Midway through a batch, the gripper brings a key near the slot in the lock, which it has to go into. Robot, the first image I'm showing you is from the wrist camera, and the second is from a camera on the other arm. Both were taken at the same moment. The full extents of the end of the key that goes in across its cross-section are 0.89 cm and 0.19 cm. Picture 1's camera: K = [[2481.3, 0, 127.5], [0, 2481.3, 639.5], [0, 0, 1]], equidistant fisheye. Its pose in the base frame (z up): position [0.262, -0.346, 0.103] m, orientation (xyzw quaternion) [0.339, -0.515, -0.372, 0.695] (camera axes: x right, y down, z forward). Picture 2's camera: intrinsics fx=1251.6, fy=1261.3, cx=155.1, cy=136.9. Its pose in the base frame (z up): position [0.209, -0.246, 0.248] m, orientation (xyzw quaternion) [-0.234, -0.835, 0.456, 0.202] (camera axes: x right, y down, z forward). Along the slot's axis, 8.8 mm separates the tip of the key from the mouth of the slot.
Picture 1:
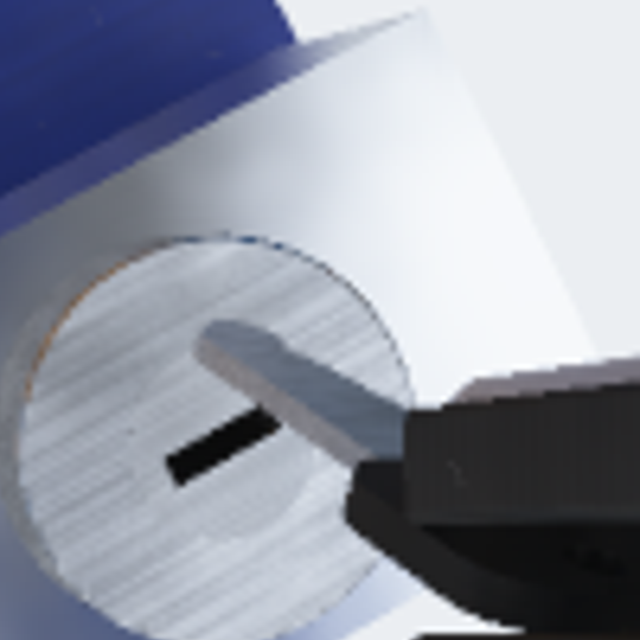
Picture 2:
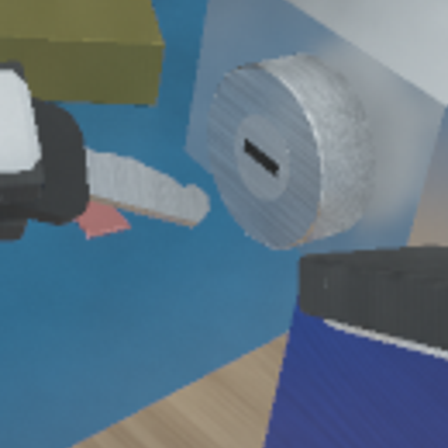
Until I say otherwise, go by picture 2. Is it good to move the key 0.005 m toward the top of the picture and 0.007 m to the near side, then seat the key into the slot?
No. Swing the key's back end 23° toward the bottom of the picture and 12° to the far side, pivoting on its tip. Roll it 34° counterclockwise, as seen from its back end. Then make that move, and push it straight in.
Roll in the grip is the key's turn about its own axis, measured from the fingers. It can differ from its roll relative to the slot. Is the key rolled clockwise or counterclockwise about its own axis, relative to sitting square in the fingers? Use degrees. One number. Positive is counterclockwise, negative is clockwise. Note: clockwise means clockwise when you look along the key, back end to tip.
0
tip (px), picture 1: (226, 333)
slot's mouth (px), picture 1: (222, 443)
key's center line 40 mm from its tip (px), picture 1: (562, 564)
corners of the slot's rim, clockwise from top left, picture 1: (161, 459), (267, 398), (283, 428), (177, 488)
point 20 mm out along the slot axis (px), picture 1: (298, 465)
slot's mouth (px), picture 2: (261, 157)
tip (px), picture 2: (204, 204)
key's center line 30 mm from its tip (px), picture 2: (65, 166)
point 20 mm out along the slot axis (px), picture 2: (164, 182)
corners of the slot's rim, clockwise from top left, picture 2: (245, 137), (279, 165), (276, 178), (243, 150)
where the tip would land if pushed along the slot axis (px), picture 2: (245, 193)
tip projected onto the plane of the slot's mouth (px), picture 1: (195, 329)
